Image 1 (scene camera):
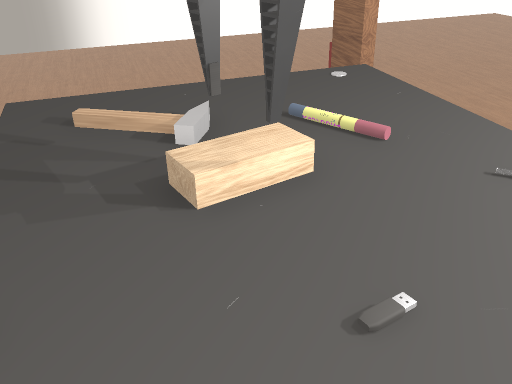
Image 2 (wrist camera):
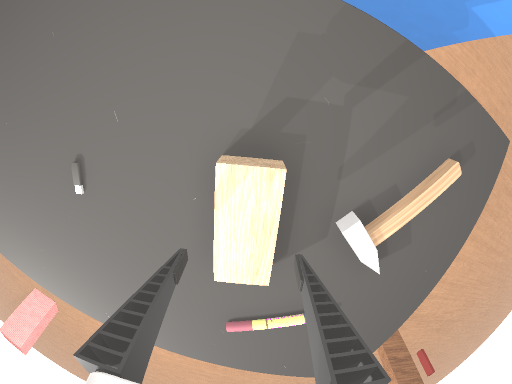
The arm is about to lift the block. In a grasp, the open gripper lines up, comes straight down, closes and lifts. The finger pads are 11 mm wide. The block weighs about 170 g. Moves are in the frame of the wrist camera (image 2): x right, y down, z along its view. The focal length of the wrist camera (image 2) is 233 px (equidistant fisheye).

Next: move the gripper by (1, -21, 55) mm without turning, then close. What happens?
It's held firmly, and lifts cleanly.
